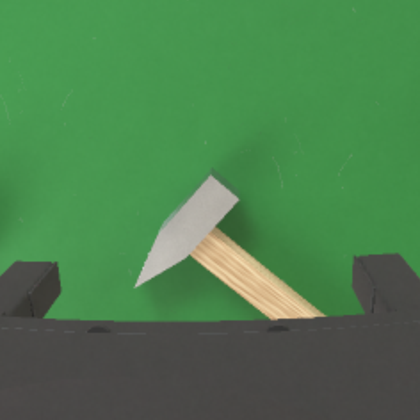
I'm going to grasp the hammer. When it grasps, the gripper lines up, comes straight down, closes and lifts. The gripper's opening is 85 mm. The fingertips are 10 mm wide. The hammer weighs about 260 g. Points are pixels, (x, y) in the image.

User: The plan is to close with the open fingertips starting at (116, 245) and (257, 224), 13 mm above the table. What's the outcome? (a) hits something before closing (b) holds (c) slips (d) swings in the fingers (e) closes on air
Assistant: b
